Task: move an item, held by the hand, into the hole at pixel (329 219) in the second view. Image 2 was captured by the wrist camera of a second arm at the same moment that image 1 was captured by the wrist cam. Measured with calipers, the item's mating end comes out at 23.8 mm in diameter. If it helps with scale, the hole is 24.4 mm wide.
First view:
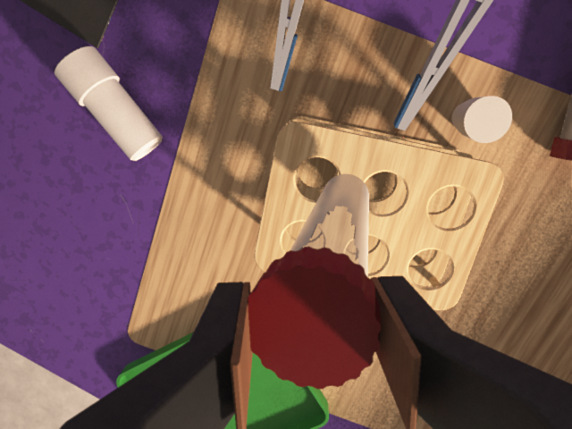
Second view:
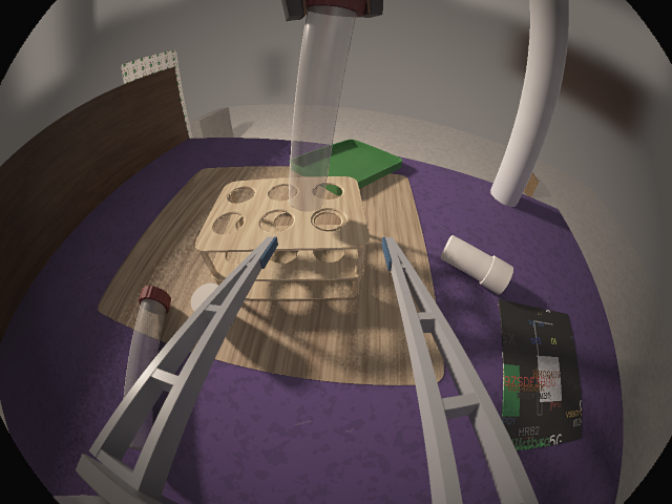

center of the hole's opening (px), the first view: x=317, y=179
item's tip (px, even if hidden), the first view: x=345, y=196
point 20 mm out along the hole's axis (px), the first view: x=317, y=187
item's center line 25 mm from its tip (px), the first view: x=342, y=208
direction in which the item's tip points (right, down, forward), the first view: [0.21, -0.27, 0.94]
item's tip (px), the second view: x=305, y=202
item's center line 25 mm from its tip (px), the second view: x=309, y=169
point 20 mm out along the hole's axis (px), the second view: x=329, y=195
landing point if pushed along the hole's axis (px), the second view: x=307, y=217
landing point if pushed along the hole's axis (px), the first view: x=344, y=190
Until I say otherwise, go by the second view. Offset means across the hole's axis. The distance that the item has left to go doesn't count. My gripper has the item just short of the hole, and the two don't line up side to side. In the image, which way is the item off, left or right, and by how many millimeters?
Left, 15.7 mm
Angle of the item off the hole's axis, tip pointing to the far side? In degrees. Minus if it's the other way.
0
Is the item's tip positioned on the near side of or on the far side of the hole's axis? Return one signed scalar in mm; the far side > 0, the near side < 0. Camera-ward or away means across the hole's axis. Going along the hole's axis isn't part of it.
3.3
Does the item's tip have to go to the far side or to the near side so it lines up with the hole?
near side
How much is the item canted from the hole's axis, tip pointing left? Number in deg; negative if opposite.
7
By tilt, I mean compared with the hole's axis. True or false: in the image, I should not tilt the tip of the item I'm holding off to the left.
True
